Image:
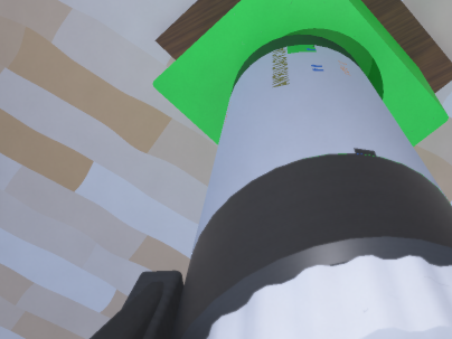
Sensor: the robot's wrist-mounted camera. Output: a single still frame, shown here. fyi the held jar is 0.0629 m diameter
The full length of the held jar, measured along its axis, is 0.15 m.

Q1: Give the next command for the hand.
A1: Tilt the held jar's rear end 8 degrees left, pivoting on its leading end. Shift the held jar 7.2 mm right and 1.7 mm toward the camera. Then push it straight in.
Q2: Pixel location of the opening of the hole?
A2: [316, 93]
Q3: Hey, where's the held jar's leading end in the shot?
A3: [300, 98]
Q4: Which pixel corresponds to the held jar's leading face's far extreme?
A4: [293, 153]
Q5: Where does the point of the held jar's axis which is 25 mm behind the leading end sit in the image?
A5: [304, 120]
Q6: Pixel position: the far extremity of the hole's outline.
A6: [308, 152]
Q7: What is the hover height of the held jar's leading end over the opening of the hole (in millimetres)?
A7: 4.2 mm
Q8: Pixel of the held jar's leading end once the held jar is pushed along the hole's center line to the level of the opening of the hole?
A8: [301, 95]
